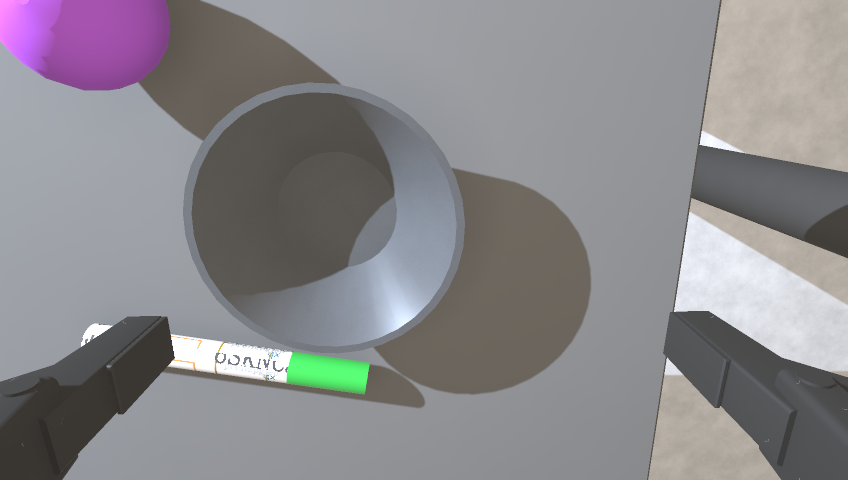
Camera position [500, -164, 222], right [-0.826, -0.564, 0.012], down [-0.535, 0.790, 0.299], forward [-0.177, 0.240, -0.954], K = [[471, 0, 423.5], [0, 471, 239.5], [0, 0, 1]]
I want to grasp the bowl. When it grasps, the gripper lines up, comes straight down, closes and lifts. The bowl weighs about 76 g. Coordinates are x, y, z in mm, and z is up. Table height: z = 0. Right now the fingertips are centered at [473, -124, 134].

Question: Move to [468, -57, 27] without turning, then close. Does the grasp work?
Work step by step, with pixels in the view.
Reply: Open fingertips: [233, 334] and [456, 332]
Their height above the table: 27 mm
Way in: clear.
The fingers overlap it by 8 mm from their tips.
They only catch its edge, so the first finger pushes it aside.
Answer: No.

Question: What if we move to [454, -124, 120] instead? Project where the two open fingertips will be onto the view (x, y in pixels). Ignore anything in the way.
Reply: [272, 346] and [692, 342]

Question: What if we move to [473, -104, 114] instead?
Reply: [177, 355] and [574, 351]
